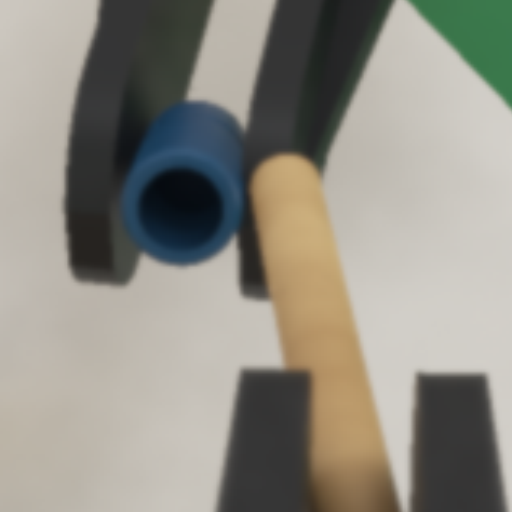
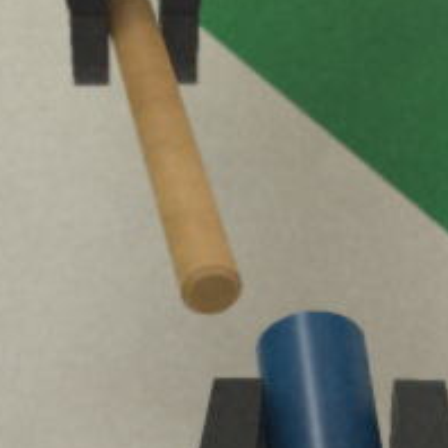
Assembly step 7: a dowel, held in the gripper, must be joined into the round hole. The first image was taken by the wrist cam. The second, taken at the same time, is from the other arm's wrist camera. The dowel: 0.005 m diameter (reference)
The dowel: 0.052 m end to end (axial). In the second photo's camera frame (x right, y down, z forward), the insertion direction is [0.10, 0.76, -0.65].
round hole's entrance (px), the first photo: (180, 209)
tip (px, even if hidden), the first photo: (285, 183)
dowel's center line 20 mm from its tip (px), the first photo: (312, 309)
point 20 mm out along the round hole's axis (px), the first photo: (162, 272)
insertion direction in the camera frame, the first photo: [-0.02, -0.23, 0.97]
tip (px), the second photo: (212, 293)
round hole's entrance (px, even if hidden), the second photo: (310, 343)
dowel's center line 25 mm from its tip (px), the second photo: (165, 136)
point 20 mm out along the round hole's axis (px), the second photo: (286, 169)
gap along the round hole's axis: 3.3 mm
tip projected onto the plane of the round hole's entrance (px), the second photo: (215, 325)
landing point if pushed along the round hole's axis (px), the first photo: (286, 175)
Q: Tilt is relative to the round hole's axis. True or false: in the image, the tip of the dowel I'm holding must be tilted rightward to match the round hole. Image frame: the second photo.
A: False
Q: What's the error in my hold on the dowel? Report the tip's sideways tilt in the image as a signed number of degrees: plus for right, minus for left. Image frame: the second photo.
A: 7°
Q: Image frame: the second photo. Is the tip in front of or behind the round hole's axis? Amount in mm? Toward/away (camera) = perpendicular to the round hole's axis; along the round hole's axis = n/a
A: 3.5 mm in front
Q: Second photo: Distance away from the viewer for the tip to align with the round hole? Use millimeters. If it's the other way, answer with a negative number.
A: 3.5
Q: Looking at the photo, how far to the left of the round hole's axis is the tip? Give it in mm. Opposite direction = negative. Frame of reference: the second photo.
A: 7.3
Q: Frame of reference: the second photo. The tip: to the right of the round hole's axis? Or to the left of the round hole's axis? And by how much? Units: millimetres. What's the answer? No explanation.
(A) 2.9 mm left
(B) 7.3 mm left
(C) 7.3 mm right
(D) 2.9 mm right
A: B
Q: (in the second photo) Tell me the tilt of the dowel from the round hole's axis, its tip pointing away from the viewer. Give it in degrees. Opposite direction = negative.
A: -12
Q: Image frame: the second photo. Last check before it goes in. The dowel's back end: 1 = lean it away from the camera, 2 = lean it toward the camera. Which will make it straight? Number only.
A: 2
